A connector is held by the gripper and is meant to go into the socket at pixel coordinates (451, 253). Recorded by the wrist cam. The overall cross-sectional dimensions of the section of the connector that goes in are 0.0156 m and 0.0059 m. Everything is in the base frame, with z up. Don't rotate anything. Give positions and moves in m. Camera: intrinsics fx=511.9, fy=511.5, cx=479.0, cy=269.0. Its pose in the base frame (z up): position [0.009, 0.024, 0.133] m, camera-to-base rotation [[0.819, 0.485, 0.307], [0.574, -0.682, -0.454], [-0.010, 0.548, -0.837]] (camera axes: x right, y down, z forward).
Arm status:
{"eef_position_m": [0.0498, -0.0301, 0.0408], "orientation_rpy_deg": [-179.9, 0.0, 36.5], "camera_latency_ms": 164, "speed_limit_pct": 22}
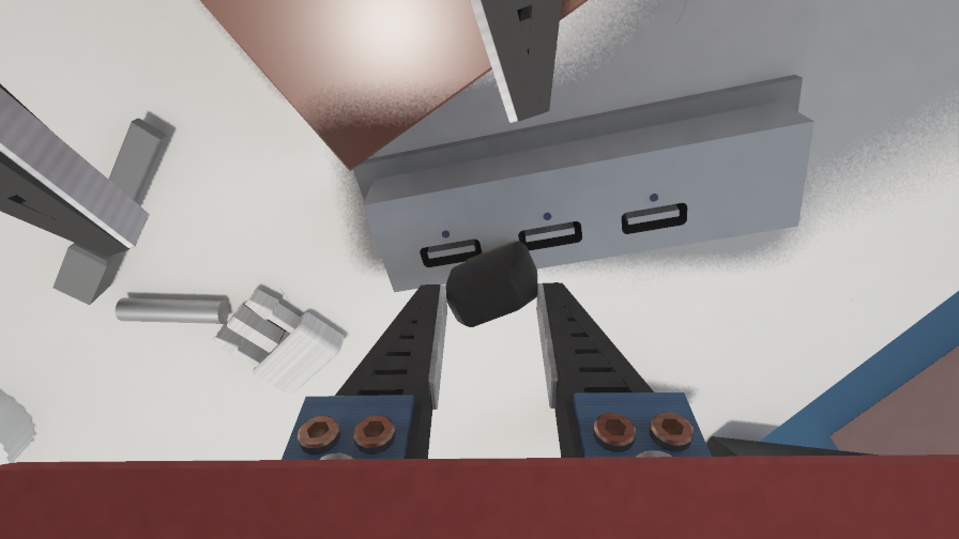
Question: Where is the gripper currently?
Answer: [0.0498, -0.0301, 0.0408]

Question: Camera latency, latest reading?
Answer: 164 ms

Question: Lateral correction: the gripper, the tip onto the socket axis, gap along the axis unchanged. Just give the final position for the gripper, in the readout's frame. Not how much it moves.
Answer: [0.0399, -0.0360, 0.0408]
